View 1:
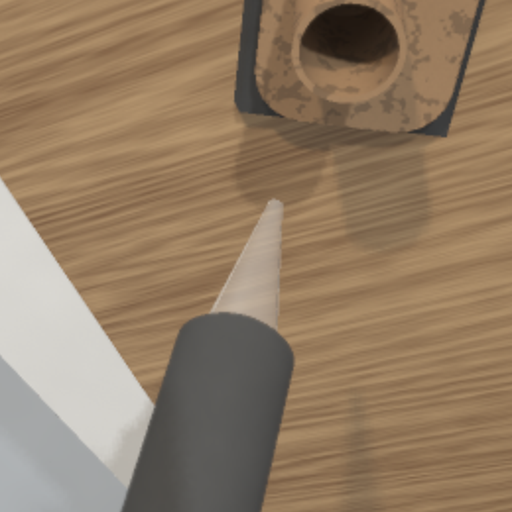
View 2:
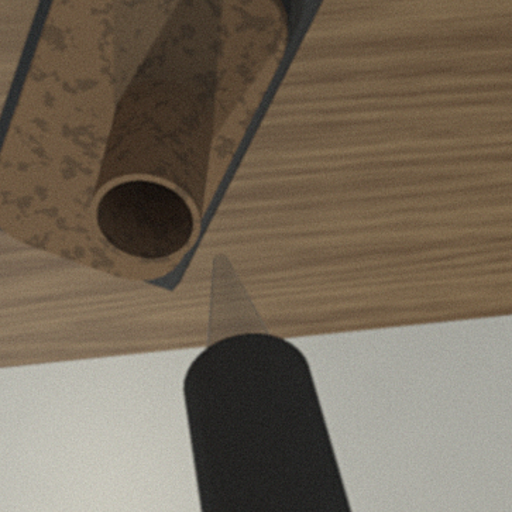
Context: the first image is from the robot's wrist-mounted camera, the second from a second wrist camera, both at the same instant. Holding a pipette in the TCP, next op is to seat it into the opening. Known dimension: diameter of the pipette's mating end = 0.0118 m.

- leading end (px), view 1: (275, 204)
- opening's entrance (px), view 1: (348, 51)
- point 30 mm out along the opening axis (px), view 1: (351, 150)
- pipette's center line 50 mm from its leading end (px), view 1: (206, 458)
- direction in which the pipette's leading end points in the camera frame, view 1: [0.20, -0.79, 0.57]
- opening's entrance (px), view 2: (145, 220)
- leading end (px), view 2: (220, 260)
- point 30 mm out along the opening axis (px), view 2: (124, 329)
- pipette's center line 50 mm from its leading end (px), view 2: (268, 477)
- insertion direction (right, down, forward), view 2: [-0.07, -0.68, 0.73]
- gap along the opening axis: 24.4 mm
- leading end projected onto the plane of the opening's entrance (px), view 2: (229, 175)
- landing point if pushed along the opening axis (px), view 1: (280, 124)
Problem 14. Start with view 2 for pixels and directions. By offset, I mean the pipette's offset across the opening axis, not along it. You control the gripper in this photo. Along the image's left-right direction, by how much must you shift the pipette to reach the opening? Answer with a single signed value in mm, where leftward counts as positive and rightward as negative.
+13.1 mm
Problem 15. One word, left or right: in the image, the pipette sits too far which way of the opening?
right
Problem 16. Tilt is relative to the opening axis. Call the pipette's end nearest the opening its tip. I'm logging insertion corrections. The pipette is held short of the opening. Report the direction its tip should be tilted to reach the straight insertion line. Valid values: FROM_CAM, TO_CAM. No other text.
TO_CAM
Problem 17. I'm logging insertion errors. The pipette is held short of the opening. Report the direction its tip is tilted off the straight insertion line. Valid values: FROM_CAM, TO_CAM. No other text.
FROM_CAM
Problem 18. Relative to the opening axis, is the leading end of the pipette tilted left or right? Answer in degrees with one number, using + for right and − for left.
-9.4
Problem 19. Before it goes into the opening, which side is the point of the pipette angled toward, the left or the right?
It's angled toward the left.
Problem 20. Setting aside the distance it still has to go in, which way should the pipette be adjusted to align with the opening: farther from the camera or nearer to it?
Farther
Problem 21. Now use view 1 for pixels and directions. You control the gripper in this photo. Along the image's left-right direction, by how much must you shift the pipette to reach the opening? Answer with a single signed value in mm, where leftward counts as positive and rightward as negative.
-11.6 mm
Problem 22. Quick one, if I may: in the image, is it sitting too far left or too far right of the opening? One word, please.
left
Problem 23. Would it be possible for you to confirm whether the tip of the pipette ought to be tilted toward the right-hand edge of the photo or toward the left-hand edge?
It ought to be tilted toward the left-hand edge.
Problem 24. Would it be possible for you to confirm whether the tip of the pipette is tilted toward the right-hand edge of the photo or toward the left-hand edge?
It is tilted toward the right-hand edge.
